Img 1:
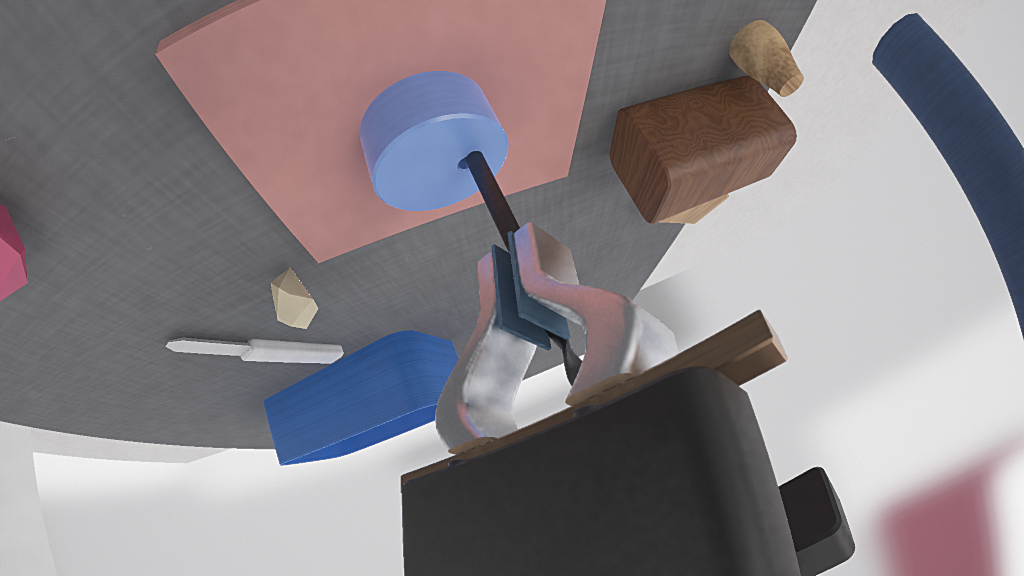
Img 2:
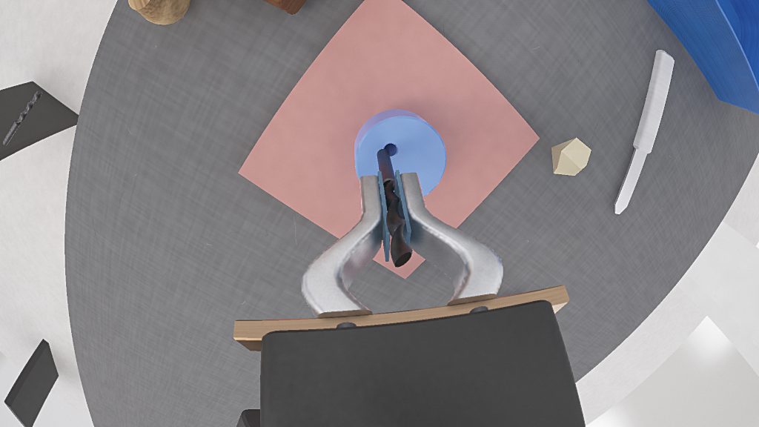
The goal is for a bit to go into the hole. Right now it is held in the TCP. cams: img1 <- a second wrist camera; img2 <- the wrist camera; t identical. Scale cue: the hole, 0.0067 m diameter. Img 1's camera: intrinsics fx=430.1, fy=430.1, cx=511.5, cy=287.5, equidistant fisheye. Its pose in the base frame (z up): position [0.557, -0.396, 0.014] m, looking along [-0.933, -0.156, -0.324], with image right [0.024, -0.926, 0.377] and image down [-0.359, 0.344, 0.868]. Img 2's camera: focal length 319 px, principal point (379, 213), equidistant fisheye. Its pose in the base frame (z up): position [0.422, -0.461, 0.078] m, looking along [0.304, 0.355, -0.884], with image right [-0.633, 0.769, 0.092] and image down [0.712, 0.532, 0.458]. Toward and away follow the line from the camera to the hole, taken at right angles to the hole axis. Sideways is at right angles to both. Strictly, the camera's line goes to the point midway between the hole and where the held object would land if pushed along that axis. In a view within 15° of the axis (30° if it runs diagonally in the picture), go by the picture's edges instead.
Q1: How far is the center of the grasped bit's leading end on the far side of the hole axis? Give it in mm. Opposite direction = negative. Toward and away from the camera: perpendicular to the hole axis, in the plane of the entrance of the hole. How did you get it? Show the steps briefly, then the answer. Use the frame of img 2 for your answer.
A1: Img 2: leading end at (383, 154), hole at (390, 150)
Img 1: leading end at (473, 156), hole at (468, 163)
Let g be the gap along the axis, d the offset away from img 2's camera, and s the offset to the right in img 2
s ≈ -4.2 mm
In img 2 it looks 0.3 mm out along the axis: 0.3 g + 0.95 d + 0.04 s = 0.3
In img 1 it looks -1.4 mm out along the axis: 0.8 g - 0.38 d + 0.45 s = -1.4
Solving: g = 0.7 mm, d = 0.3 mm
=> 0.3
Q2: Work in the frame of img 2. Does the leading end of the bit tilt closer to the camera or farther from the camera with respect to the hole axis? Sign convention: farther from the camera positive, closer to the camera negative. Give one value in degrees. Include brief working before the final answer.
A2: If it were straight, the bit would be seen about 18° from end-on
It's seen about 19° from end-on
Its tail end leans 19 - 18 = 1° farther from the camera, so its leading end points closer to the camera
=> -1
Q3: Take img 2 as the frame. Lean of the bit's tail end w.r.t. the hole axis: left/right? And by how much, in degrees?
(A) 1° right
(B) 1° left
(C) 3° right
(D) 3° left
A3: D
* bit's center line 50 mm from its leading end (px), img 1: (536, 286)
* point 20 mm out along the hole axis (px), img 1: (489, 210)
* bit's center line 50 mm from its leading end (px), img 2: (392, 201)
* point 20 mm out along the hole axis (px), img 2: (396, 162)
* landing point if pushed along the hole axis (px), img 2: (382, 153)
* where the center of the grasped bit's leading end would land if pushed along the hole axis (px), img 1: (472, 154)
